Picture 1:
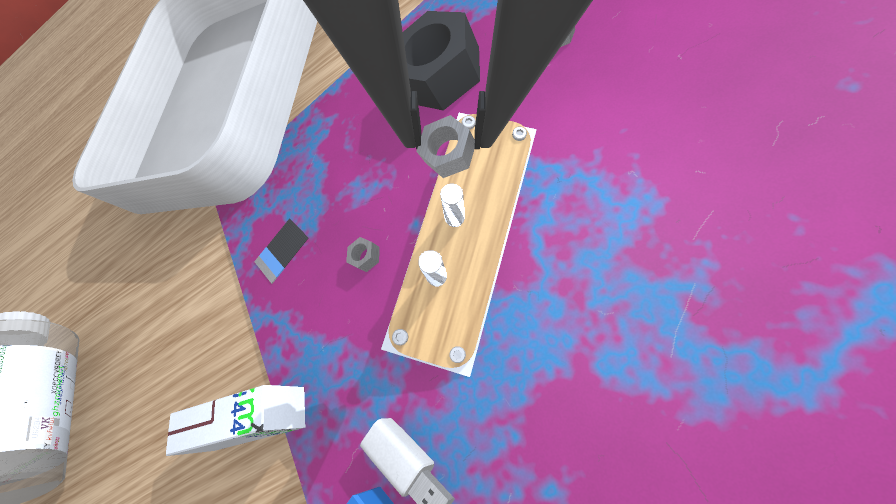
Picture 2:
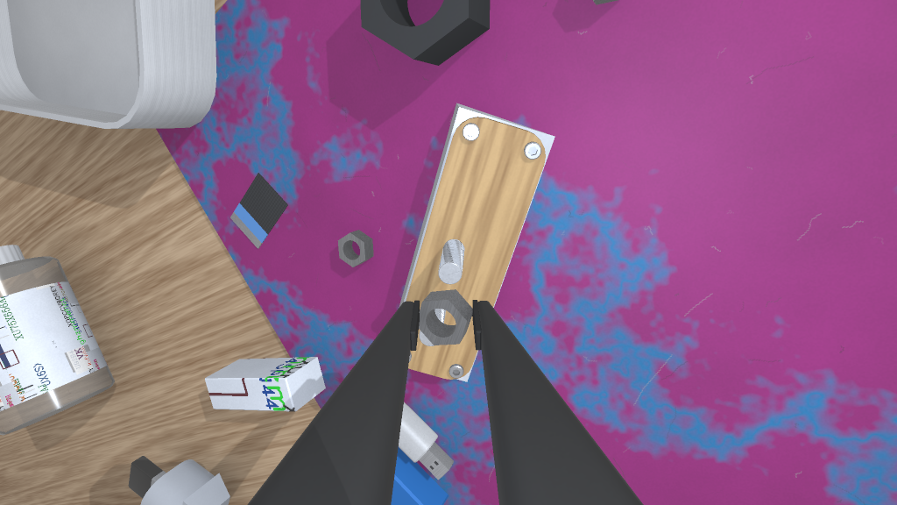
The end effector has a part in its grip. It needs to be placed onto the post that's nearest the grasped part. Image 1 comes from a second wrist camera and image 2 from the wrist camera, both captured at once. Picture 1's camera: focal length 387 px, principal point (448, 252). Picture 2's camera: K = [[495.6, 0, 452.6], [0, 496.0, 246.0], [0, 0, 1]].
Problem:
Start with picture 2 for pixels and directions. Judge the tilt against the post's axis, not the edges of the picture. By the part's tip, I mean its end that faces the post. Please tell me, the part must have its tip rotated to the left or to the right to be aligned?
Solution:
To the left.
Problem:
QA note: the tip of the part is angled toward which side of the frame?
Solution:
Right
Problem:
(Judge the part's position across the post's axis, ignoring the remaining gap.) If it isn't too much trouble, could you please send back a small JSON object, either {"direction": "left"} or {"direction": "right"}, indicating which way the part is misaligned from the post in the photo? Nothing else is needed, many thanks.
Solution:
{"direction": "right"}
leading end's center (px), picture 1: (450, 153)
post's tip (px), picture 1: (451, 193)
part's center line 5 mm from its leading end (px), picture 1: (444, 144)
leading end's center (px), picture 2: (449, 311)
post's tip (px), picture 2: (450, 273)
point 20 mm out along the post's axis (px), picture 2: (445, 301)
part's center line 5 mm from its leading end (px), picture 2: (443, 319)
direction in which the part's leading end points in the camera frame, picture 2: [0.31, -0.32, 0.89]
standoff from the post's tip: 26 mm
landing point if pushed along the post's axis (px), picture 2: (454, 273)
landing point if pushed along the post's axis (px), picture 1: (455, 193)
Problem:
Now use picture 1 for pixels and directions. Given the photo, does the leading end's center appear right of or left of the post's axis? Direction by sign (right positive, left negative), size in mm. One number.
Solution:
+1
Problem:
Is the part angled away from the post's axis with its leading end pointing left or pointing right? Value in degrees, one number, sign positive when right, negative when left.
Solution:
+15
